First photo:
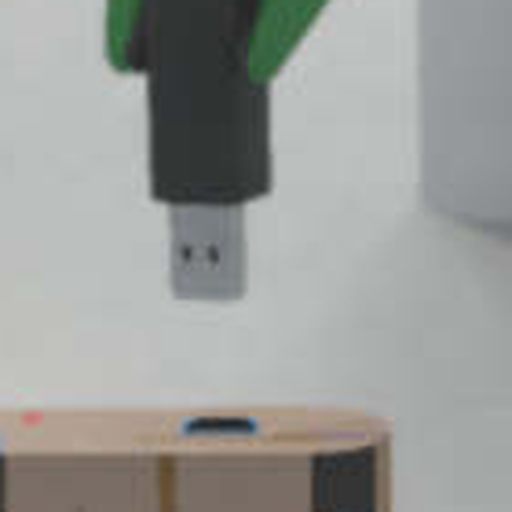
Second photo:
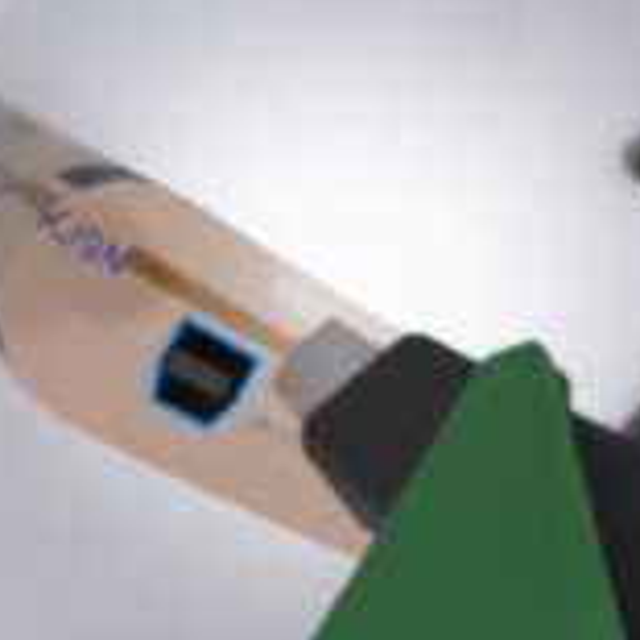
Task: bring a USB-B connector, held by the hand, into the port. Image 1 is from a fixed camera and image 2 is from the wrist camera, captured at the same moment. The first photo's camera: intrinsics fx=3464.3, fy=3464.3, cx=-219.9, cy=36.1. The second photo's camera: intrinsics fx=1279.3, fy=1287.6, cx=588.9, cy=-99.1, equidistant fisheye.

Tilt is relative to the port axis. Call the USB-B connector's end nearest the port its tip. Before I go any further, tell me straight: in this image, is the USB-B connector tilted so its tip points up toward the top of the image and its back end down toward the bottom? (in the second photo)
Yes
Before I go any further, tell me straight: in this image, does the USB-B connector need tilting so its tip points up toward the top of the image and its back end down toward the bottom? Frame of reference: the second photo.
No
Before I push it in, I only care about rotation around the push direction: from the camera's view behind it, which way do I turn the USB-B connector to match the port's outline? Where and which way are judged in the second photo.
Counterclockwise
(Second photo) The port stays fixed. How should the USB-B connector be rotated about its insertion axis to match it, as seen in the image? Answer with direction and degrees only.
counterclockwise 23 degrees
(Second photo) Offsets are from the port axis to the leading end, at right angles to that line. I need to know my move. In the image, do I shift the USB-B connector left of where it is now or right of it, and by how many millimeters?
Left of it, 3.5 mm
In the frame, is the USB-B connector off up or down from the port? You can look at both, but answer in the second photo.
up
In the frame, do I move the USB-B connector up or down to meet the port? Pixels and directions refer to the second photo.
down
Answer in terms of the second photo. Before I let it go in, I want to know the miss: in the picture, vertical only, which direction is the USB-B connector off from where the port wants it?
Up
